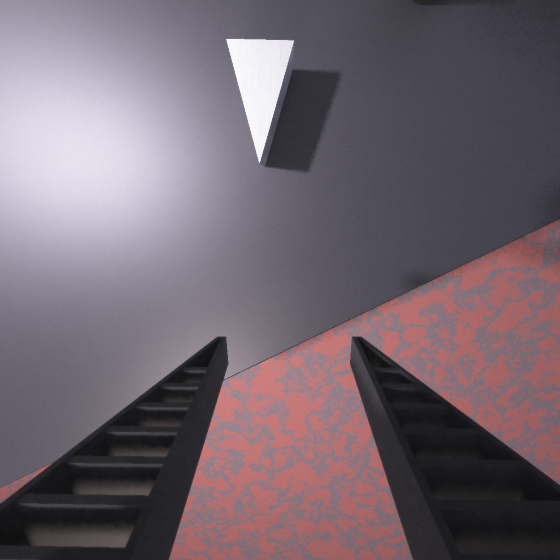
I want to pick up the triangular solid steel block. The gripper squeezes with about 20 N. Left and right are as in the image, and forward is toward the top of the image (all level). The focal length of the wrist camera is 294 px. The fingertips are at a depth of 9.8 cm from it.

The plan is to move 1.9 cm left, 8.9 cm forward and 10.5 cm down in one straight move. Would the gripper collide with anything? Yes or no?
No
